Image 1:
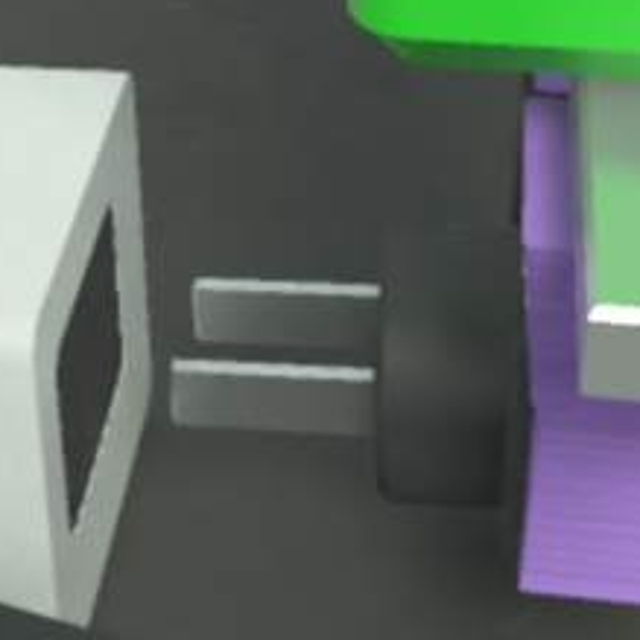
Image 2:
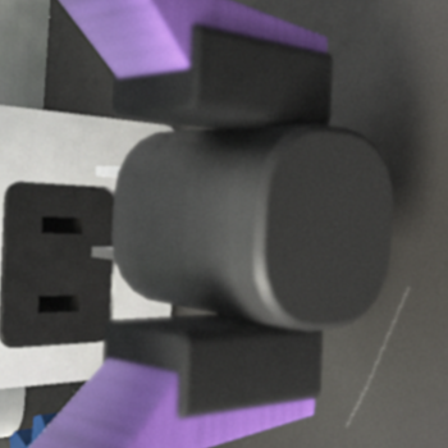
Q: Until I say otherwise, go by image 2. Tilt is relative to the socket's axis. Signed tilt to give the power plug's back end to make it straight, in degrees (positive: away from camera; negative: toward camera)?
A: +2°
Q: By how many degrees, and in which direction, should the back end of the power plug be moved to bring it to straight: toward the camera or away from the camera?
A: 2°, away from the camera
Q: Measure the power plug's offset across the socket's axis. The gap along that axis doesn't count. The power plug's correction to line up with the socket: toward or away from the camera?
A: Toward
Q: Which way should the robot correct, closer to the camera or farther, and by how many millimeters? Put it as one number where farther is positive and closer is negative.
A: -4.1 mm
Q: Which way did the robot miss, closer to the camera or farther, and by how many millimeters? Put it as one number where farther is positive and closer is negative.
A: +4.1 mm
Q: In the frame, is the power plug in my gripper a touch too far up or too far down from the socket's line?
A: up
